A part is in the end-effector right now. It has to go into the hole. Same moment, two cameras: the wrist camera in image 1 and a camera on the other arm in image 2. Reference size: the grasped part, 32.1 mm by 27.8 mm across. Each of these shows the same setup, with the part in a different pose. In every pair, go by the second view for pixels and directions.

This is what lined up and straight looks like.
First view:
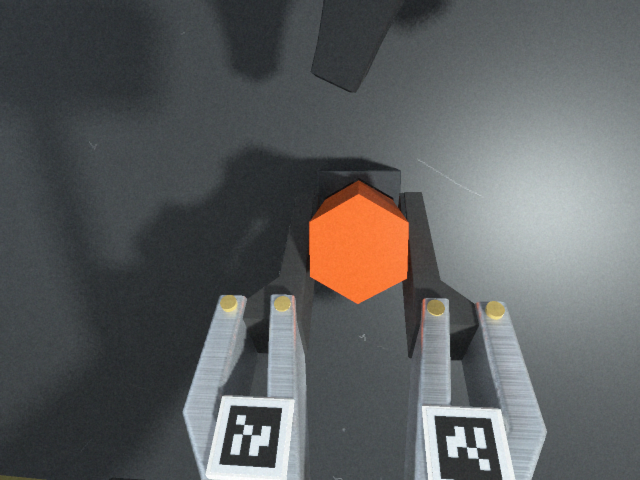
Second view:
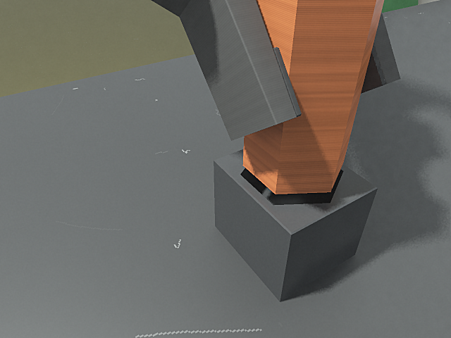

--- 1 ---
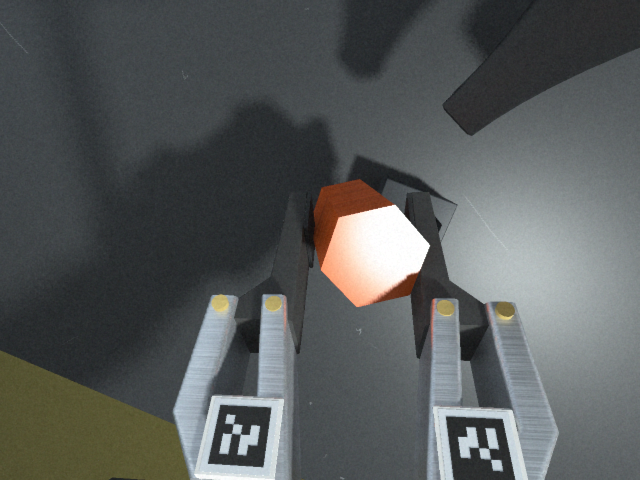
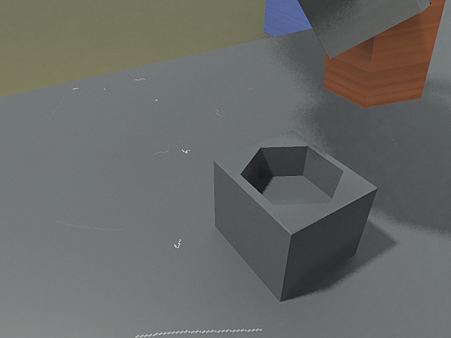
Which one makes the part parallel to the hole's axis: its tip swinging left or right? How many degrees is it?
left, 6.5 degrees

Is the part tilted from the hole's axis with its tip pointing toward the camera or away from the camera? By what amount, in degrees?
away, 8.3 degrees

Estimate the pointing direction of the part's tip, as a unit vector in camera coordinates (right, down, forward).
[0.15, 0.70, 0.70]

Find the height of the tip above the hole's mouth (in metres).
0.0250 m

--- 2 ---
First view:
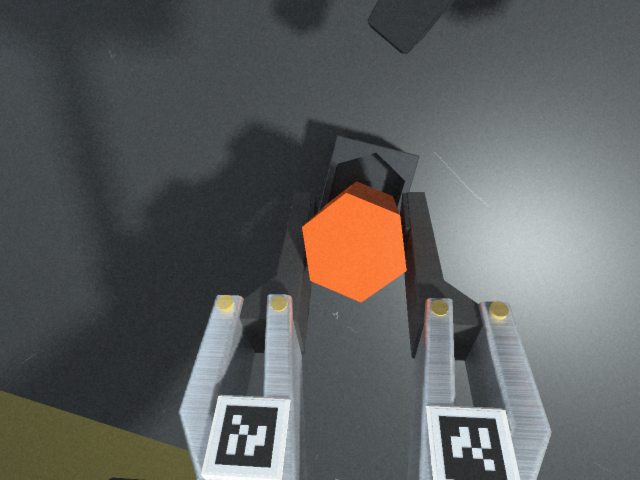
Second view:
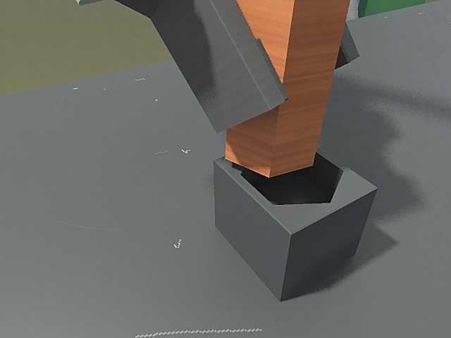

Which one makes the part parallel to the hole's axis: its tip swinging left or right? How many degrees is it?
right, 1.9 degrees

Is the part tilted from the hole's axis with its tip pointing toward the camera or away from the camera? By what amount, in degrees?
toward, 1.7 degrees

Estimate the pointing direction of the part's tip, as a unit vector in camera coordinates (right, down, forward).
[-0.04, 0.79, 0.61]

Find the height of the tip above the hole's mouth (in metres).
0.0034 m

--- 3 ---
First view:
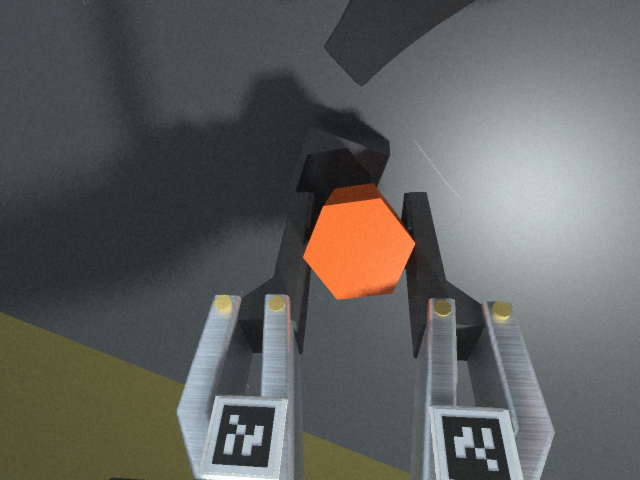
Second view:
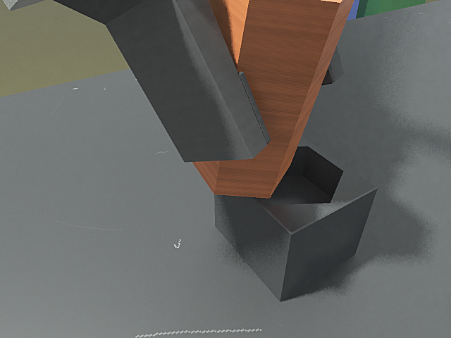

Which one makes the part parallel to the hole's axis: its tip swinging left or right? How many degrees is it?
right, 8.8 degrees

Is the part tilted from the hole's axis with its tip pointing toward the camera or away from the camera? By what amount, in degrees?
away, 8.4 degrees

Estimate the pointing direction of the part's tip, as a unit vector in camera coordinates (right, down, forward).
[-0.14, 0.66, 0.74]

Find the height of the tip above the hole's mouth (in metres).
0.0054 m

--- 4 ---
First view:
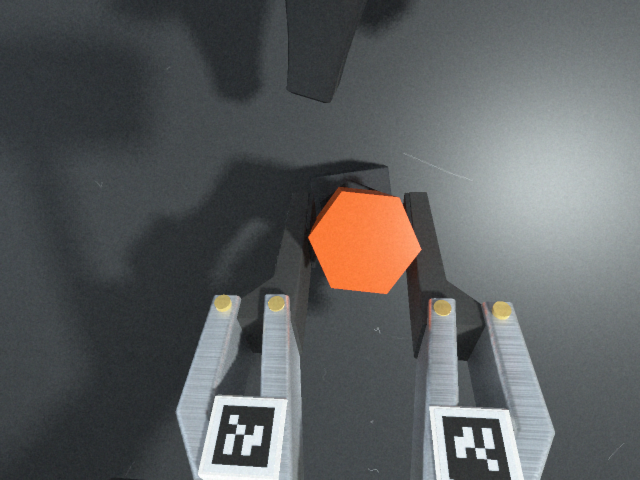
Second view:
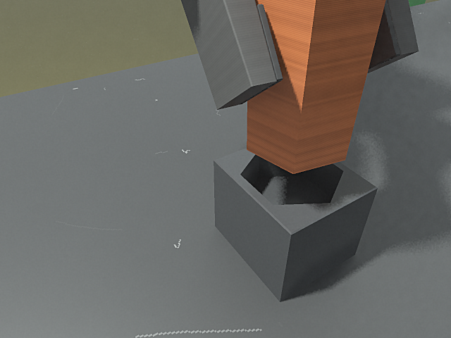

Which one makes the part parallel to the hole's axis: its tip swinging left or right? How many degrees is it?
left, 0.8 degrees

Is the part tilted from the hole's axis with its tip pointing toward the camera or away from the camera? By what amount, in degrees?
away, 4.9 degrees

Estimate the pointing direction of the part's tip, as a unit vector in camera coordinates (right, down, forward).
[0.03, 0.72, 0.69]

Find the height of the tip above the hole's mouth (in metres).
0.0133 m

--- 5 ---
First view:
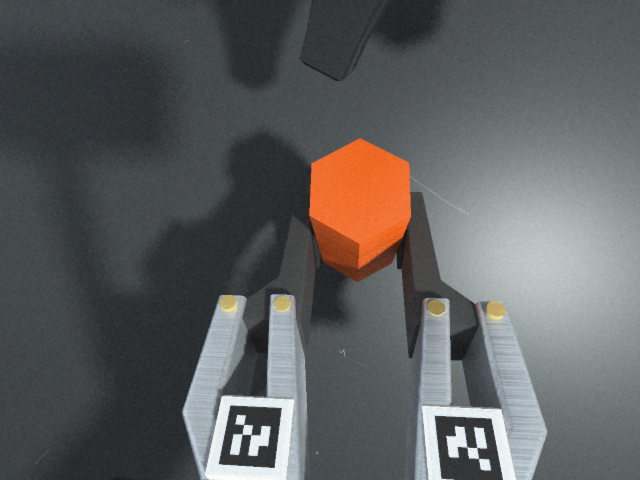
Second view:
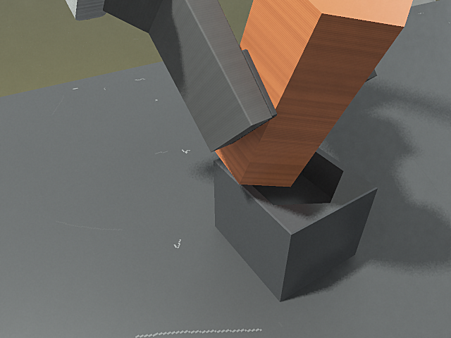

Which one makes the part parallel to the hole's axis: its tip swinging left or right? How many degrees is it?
right, 15.1 degrees

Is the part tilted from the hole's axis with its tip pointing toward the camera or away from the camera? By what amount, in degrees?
away, 15.8 degrees

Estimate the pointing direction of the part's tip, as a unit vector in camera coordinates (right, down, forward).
[-0.22, 0.53, 0.82]

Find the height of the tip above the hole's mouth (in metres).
0.0074 m
